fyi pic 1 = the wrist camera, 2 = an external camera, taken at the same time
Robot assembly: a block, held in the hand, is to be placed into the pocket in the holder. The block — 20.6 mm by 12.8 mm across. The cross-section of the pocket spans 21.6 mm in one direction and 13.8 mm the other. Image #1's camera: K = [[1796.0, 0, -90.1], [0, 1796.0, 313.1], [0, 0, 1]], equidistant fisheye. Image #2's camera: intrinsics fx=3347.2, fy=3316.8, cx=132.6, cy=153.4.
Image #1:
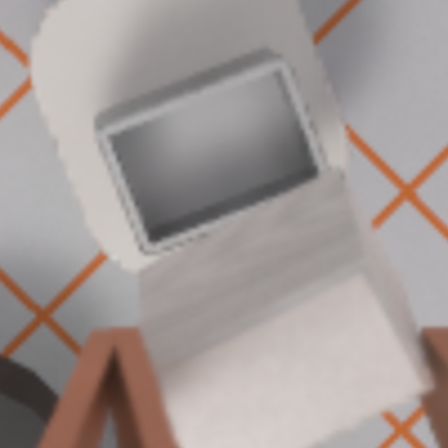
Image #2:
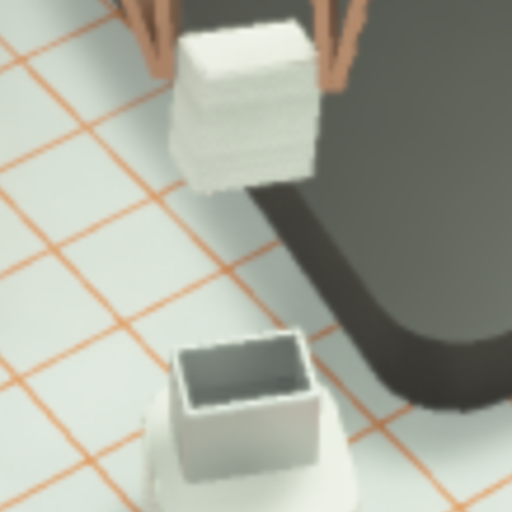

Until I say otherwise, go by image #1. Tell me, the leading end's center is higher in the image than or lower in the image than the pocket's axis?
lower
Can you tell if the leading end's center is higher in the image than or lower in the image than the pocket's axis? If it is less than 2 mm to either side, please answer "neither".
lower
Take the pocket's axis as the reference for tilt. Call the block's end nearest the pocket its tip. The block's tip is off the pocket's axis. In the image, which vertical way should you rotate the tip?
Down
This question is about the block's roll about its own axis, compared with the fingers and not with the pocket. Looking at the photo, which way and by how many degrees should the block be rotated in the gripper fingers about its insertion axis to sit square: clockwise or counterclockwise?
clockwise, 32°
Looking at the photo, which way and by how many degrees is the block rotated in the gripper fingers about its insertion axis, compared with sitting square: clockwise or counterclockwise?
counterclockwise, 32°
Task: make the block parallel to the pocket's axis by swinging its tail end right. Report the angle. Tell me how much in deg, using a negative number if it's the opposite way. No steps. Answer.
2
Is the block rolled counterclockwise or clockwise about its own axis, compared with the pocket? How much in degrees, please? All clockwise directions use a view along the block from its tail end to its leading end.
counterclockwise, 8°
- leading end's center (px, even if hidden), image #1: (271, 272)
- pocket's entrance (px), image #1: (215, 157)
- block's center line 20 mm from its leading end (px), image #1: (284, 363)
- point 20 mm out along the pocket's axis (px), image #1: (228, 179)
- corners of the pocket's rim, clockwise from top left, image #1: (107, 136), (280, 68), (322, 179), (150, 245)
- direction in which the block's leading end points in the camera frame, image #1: [0.13, -0.39, 0.91]
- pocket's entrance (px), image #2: (244, 371)
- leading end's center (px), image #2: (239, 166)
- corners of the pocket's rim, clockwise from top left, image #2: (176, 351), (296, 333), (313, 391), (191, 409)
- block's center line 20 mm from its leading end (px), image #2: (249, 67)
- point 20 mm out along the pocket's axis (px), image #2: (245, 295)
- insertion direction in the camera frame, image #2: [0.02, 0.70, 0.72]
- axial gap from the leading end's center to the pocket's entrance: 46.1 mm
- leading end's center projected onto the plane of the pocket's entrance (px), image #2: (237, 347)
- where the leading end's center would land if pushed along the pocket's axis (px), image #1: (232, 202)
